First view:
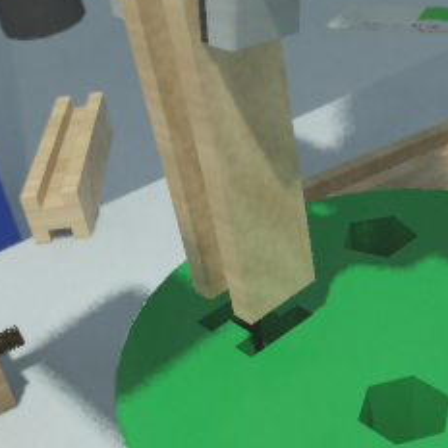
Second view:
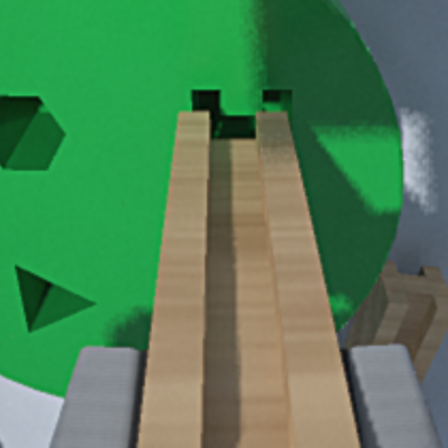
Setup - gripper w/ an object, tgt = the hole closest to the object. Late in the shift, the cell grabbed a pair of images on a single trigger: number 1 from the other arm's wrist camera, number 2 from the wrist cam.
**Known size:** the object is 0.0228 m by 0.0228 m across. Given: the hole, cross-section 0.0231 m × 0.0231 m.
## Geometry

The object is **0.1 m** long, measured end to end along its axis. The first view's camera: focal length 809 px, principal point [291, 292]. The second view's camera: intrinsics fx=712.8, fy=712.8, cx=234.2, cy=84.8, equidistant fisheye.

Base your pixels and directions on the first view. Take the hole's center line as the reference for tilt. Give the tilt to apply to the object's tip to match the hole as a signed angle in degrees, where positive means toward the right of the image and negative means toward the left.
-1.7°
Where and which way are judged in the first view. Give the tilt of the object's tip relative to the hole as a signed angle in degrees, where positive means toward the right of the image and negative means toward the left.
+1.7°
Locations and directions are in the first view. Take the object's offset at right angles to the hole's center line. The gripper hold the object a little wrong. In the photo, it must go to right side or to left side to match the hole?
Left side
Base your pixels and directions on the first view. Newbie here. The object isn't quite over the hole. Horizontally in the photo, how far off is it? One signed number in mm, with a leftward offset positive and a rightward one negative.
-1.5 mm
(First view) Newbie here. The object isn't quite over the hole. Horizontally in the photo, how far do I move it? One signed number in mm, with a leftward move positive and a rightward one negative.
+1.5 mm
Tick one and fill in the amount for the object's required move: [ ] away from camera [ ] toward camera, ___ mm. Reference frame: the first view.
Away from camera, 1.6 mm
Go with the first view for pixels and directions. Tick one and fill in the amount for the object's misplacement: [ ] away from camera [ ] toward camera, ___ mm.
Toward camera, 1.6 mm
